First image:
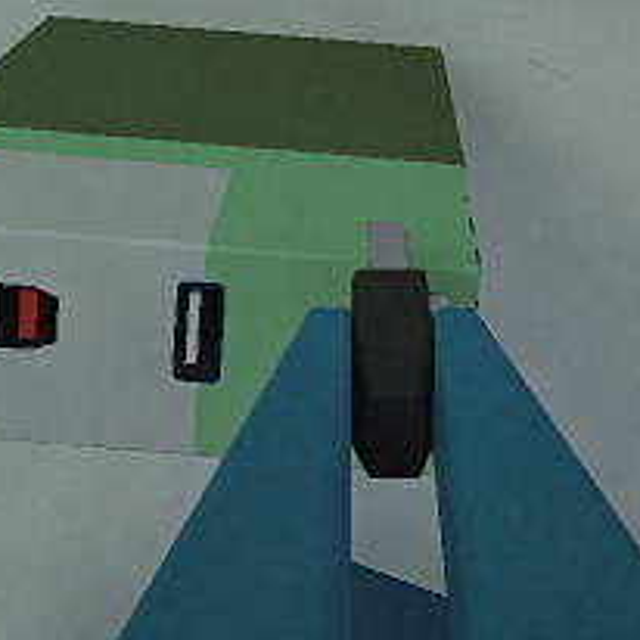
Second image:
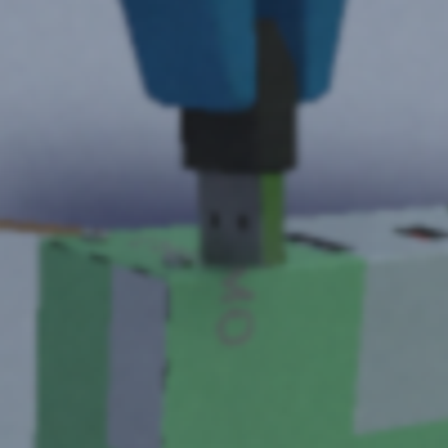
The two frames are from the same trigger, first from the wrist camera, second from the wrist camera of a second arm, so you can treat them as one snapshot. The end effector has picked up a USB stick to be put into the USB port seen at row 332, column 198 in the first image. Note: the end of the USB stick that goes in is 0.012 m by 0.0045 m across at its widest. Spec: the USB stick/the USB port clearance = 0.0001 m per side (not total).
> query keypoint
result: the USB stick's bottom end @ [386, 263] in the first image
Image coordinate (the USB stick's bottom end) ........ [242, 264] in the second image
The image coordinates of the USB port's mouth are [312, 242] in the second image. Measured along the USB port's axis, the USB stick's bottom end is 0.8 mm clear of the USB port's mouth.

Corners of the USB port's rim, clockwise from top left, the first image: [183, 285], [220, 288], [214, 378], [177, 375]
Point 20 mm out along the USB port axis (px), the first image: [170, 428]
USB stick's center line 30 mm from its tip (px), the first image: [394, 433]
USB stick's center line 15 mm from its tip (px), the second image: [238, 146]
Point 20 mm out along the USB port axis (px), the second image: [323, 98]
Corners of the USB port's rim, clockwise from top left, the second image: [272, 236], [297, 234], [354, 249], [329, 251]
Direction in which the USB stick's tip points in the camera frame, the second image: [0.02, 0.95, 0.32]
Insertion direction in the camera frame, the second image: [-0.07, 0.93, 0.37]
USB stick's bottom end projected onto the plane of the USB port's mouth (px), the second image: [242, 270]
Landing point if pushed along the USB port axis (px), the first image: [386, 260]

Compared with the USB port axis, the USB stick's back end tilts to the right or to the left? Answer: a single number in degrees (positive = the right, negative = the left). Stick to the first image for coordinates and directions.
2

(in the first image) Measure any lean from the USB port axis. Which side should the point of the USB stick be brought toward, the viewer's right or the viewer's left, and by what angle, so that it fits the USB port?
The viewer's right, 2°

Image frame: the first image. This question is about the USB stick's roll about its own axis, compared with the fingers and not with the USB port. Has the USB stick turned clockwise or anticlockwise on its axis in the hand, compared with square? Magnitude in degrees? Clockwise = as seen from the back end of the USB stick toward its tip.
0°

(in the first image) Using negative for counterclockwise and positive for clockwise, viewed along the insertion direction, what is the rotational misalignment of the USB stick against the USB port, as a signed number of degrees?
-4°

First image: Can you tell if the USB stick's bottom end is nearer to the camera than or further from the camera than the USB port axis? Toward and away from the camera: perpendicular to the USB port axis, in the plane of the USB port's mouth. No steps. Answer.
Nearer

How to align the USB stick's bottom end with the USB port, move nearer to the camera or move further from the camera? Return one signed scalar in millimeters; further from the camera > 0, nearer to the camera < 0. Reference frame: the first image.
13

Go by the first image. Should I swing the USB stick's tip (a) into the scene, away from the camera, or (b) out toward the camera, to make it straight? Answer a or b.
a

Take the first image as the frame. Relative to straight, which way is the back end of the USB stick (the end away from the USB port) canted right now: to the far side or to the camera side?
Far side

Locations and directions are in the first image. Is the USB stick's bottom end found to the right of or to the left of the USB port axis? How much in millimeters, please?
Right, 22 mm

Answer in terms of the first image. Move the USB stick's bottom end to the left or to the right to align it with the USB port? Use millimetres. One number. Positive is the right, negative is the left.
-22
